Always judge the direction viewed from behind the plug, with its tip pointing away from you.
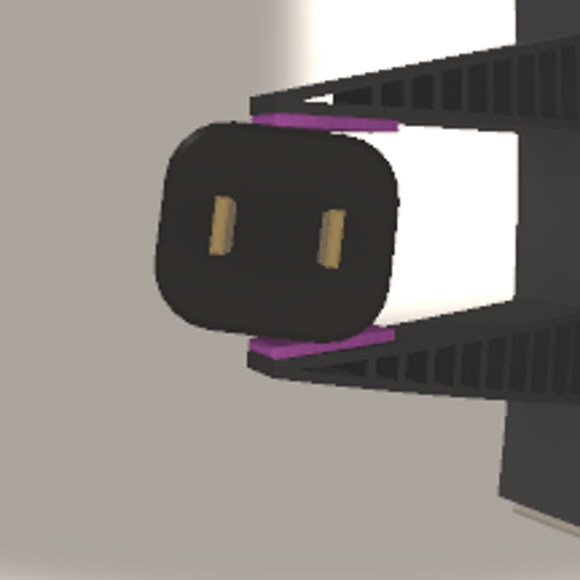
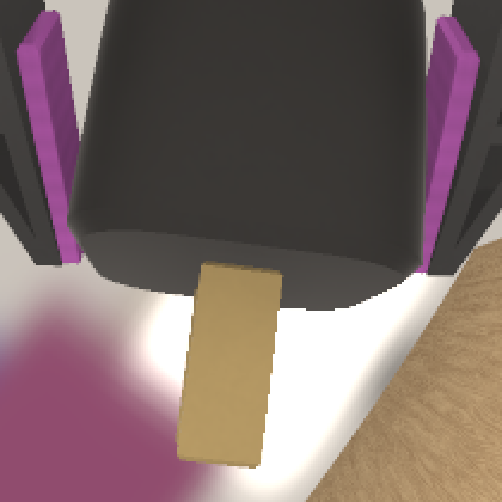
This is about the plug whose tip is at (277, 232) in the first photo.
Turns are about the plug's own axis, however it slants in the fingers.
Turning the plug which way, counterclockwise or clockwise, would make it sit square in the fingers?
clockwise
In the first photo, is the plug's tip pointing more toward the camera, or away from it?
toward
